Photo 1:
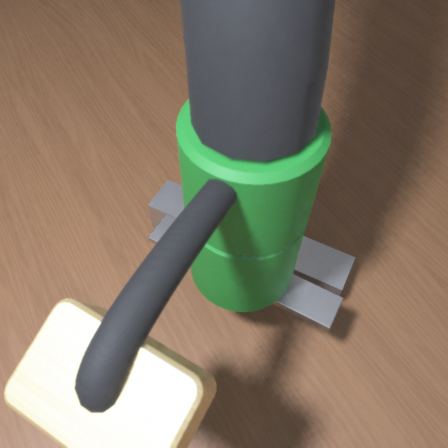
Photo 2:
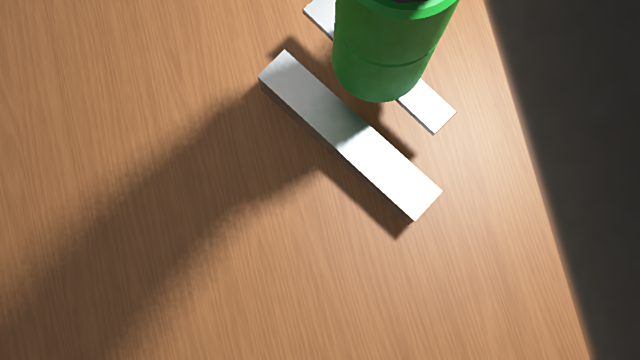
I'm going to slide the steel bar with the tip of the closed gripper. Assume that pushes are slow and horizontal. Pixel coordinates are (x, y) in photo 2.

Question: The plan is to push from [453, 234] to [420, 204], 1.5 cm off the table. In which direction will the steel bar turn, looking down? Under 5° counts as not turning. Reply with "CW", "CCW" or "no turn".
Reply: no turn
